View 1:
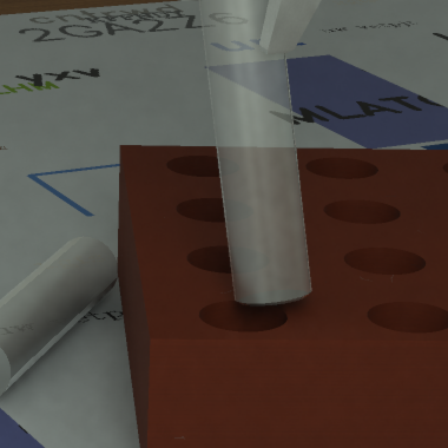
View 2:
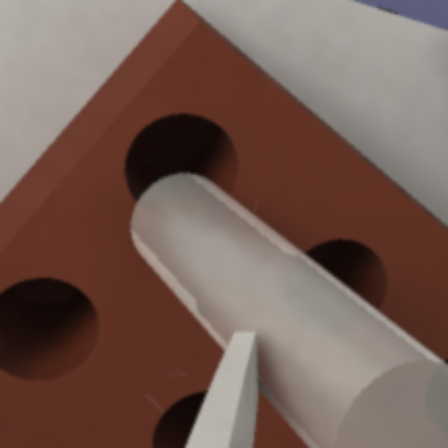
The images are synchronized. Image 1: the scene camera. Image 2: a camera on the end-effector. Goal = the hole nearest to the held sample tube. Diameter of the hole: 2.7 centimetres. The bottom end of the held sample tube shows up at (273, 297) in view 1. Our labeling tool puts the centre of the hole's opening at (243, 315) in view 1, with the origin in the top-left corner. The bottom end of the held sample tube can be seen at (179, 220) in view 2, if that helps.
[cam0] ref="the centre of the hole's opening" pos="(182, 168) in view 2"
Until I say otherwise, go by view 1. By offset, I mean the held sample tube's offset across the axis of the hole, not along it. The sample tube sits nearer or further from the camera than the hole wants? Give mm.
Further, 8.2 mm.

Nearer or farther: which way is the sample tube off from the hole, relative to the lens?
Farther

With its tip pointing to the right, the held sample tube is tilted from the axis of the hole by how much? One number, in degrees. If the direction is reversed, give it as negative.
+9

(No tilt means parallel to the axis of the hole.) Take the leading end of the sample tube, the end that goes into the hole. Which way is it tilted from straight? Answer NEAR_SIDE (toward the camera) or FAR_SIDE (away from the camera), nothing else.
NEAR_SIDE

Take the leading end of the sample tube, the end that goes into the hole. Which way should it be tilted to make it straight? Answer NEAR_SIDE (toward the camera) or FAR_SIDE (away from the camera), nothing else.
FAR_SIDE

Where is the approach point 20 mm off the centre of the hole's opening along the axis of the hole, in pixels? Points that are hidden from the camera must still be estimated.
(246, 253)

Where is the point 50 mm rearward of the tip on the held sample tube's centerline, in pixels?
(254, 135)

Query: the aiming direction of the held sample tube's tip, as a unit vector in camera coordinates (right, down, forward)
[0.11, 0.96, 0.26]

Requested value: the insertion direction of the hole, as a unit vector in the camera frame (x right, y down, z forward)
[-0.05, 0.92, 0.40]

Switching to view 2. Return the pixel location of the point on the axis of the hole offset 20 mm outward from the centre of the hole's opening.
(191, 192)

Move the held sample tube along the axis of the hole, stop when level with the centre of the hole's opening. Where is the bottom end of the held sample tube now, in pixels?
(177, 216)

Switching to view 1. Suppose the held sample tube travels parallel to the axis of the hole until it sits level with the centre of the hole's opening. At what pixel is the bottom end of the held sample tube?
(273, 307)

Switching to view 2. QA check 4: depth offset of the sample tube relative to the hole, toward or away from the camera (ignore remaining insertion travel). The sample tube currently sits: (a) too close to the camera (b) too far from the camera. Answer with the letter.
b

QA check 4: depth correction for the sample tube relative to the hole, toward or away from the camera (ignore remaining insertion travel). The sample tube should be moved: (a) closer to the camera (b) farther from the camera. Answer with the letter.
a

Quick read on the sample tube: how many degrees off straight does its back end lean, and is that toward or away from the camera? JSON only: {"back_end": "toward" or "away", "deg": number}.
{"back_end": "away", "deg": 4}

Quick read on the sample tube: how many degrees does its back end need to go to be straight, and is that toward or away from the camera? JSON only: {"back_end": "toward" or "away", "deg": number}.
{"back_end": "toward", "deg": 4}
